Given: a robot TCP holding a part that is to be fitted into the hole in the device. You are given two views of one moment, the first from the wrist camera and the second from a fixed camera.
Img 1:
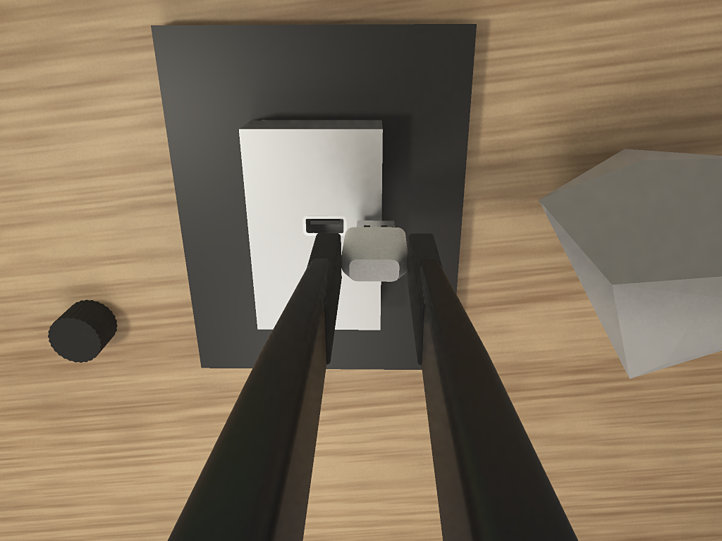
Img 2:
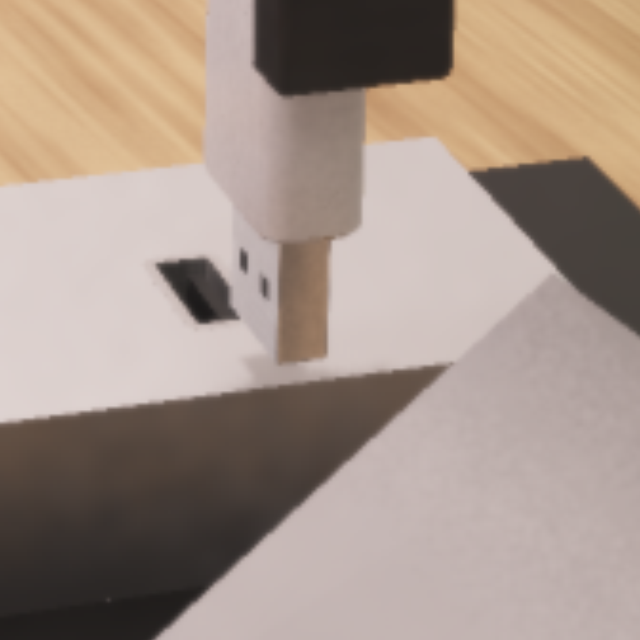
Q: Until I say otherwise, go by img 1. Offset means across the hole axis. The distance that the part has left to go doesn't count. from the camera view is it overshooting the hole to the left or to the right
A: to the right
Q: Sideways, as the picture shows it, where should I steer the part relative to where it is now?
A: Further left
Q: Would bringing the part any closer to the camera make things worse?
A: Yes
